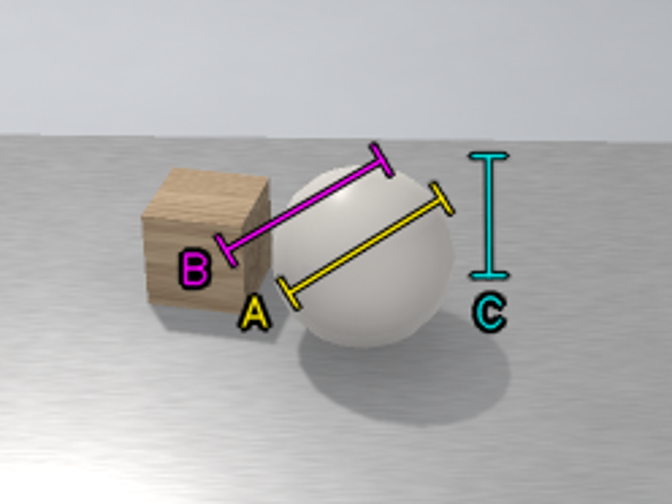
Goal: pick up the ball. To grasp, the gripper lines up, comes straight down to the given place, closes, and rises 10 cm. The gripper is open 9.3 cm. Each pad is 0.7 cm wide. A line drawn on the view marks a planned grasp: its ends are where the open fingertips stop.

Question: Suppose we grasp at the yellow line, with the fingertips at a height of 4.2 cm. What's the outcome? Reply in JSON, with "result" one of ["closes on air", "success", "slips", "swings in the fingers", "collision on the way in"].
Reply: {"result": "success"}
